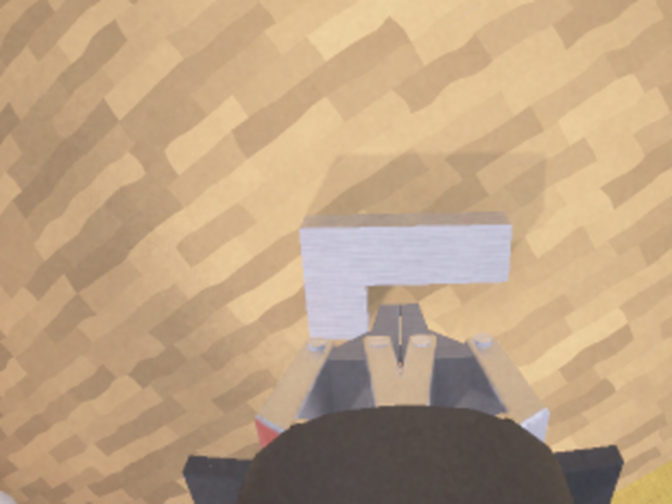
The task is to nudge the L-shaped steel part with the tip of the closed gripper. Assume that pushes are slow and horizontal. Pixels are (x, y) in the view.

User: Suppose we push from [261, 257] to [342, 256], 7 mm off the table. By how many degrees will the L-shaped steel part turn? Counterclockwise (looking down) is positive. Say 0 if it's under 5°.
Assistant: 0
